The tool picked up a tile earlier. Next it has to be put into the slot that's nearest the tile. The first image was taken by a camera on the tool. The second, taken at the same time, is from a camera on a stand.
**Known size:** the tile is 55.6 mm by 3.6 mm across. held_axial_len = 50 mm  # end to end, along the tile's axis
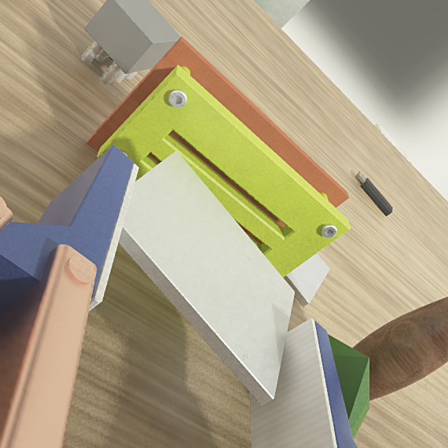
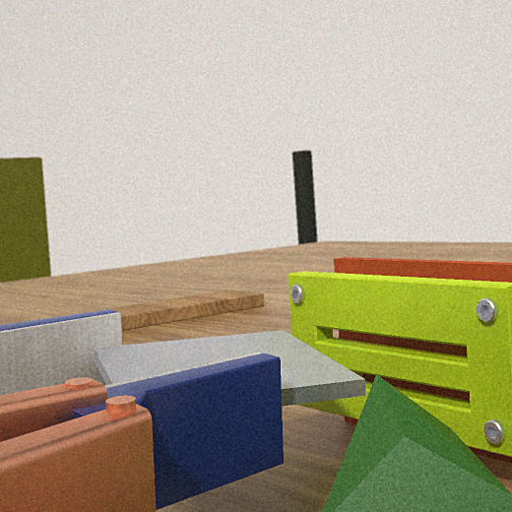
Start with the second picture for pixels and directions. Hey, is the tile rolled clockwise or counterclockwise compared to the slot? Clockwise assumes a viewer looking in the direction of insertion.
Clockwise
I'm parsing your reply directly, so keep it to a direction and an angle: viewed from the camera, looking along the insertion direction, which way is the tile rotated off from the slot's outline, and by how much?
clockwise 4°
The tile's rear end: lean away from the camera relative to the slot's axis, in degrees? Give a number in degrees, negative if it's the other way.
+18
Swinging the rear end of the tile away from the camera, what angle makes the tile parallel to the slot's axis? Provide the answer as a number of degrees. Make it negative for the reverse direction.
-18
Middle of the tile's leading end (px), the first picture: (232, 225)
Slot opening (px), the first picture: (232, 188)
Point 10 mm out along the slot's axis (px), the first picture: (232, 204)
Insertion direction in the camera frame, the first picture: [0.01, -0.57, 0.82]
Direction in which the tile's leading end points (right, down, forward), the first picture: [0.22, -0.34, 0.92]
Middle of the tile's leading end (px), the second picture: (320, 358)
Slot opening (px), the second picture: (383, 343)
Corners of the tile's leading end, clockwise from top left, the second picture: (284, 330), (365, 378), (366, 395), (284, 343)
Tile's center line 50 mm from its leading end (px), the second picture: (109, 381)
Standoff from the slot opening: 21 mm
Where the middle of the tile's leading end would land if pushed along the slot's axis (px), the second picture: (383, 343)
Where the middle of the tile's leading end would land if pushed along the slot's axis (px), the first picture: (232, 188)
